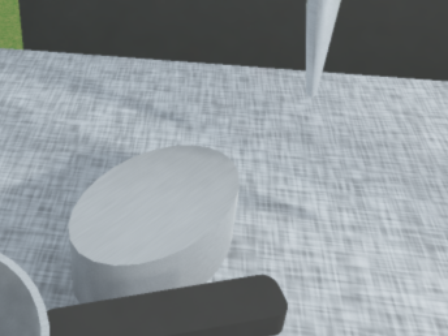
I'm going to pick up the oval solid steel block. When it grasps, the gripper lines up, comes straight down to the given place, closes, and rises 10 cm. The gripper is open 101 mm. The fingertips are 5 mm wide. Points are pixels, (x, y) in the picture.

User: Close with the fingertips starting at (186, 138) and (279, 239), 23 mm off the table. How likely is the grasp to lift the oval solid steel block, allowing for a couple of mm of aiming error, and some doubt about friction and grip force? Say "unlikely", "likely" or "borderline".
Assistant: unlikely
